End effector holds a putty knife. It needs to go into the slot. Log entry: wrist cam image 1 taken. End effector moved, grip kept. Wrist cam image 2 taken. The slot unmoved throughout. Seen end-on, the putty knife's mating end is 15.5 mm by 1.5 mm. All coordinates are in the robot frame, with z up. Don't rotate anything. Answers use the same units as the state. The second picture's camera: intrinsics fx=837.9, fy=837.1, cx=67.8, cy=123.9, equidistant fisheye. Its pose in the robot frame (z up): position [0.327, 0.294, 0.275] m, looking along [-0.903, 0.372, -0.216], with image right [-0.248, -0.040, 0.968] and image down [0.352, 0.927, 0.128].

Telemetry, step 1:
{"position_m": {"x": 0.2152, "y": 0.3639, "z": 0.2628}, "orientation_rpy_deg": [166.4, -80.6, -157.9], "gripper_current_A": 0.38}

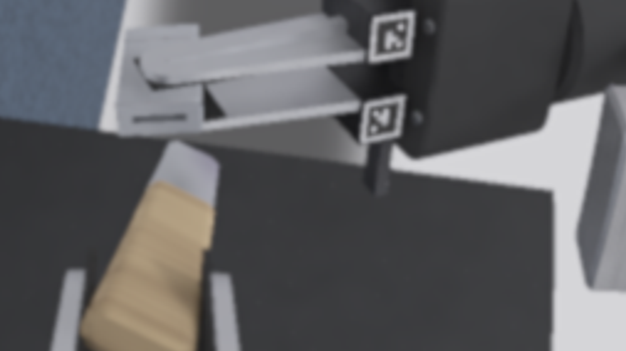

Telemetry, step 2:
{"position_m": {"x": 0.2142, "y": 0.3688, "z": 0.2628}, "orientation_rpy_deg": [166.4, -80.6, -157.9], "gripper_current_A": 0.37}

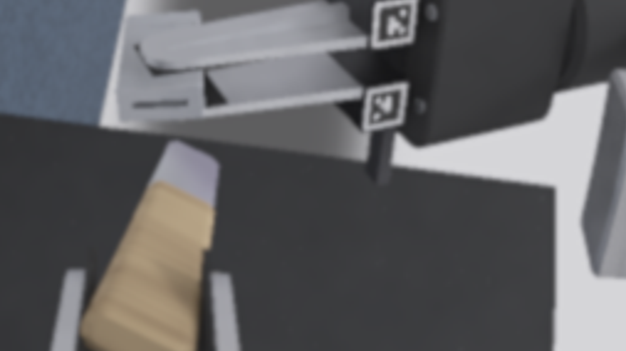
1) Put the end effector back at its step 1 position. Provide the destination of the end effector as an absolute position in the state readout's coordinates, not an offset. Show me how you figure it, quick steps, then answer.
Now at {"x": 0.2142, "y": 0.3688, "z": 0.2628}
Move by {"x": 0.0010, "y": -0.0049, "z": 0.0000}
x: 0.2142 + 0.0010 = 0.2152
y: 0.3688 - 0.0049 = 0.3639
z: 0.2628 + 0.0000 = 0.2628
=> {"x": 0.2152, "y": 0.3639, "z": 0.2628}
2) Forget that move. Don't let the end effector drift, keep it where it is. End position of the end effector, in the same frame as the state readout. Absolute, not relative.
{"x": 0.2142, "y": 0.3688, "z": 0.2628}
